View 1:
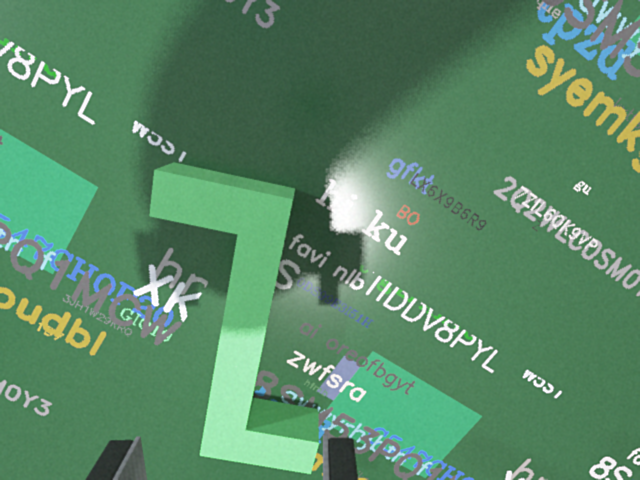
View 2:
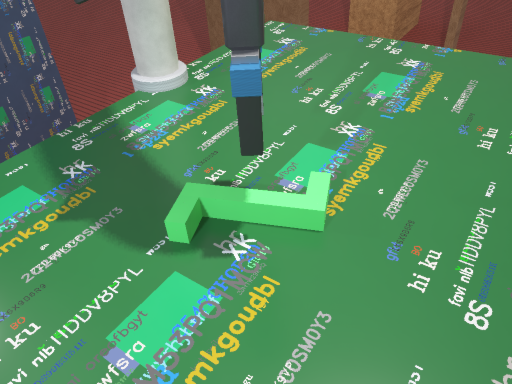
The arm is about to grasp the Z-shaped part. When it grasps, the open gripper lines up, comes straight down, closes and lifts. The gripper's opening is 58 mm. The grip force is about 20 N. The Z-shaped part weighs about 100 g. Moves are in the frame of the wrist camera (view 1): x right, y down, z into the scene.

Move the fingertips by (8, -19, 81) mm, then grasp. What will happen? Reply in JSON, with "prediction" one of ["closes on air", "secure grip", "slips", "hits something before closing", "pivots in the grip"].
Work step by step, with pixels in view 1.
Open fingertips: (225, 340) and (337, 340)
Their height above the table: 8 mm
Way in: a finger hits the Z-shaped part at (217, 375).
Answer: {"prediction": "hits something before closing"}

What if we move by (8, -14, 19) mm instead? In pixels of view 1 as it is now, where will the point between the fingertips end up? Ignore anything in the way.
(265, 394)
